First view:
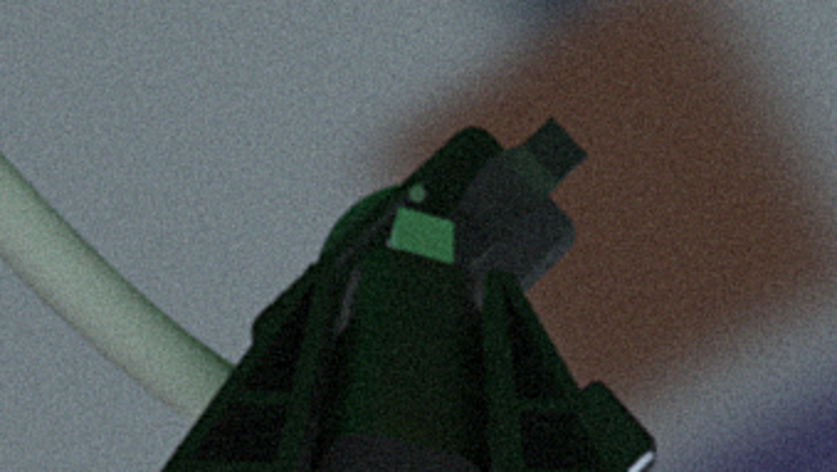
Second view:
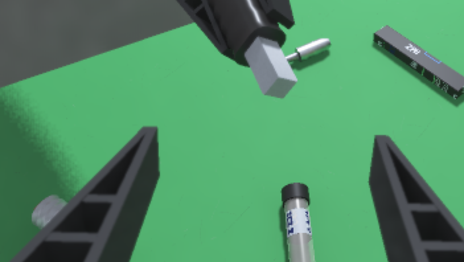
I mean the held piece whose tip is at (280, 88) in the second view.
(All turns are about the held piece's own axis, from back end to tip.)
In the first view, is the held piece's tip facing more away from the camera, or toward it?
Away
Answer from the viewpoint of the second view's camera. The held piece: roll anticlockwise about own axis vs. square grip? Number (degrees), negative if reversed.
14
